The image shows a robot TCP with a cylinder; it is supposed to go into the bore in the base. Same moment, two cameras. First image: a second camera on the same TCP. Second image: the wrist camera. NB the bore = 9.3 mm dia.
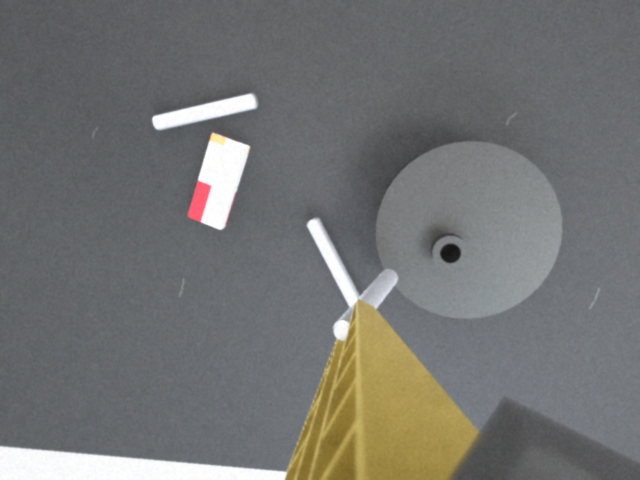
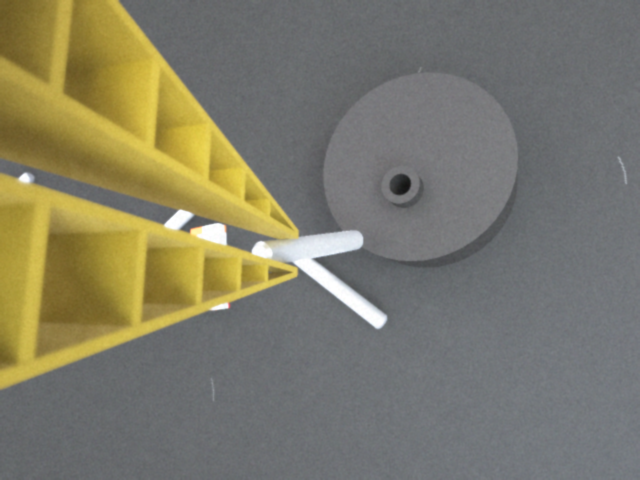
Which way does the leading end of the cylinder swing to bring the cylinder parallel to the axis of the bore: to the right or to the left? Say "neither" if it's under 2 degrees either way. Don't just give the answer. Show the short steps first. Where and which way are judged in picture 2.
Leading end at (356, 239)
50 mm back along its center line: (280, 251)
If it were straight, that would be at (305, 217)
The difference has a component of 27.3 px to the left
At about 2.74 px/mm, that's 27.3 / 2.74 = 10.0 mm
Its rear end leans asin(10.0 / 50) = 12° that way, so its leading end points to the right
Answer: left

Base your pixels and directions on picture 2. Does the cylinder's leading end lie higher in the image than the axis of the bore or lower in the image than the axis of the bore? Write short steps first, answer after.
Leading end at (356, 239), bore at (400, 184)
Gap along the axis ≈ 1.0 mm
Pushed straight in, it lands at (356, 240)
Its miss has a component of 51.5 px toward the bottom of the picture
Scale that way ≈ 2.33 px/mm
Offset = 51.5 / 2.33 = 22.1 mm
Answer: lower

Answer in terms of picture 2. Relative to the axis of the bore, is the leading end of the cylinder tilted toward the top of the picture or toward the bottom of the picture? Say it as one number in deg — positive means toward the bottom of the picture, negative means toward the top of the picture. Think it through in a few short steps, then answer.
Leading end at (356, 239)
50 mm back along its center line: (280, 251)
If it were straight, that would be at (305, 217)
The difference has a component of 30.9 px toward the bottom of the picture
At about 3.02 px/mm, that's 30.9 / 3.02 = 10.2 mm
Its rear end leans asin(10.2 / 50) = 12° that way, so its leading end points toward the top of the picture
Answer: -12
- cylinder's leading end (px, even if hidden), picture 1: (389, 276)
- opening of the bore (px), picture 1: (450, 253)
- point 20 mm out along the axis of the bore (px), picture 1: (457, 263)
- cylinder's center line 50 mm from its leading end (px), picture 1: (352, 320)
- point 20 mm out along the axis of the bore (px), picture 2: (387, 171)
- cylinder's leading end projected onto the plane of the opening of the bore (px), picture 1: (389, 276)

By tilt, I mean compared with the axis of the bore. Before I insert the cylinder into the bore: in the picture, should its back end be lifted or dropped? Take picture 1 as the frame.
Lifted

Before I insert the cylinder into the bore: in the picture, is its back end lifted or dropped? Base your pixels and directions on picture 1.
Dropped
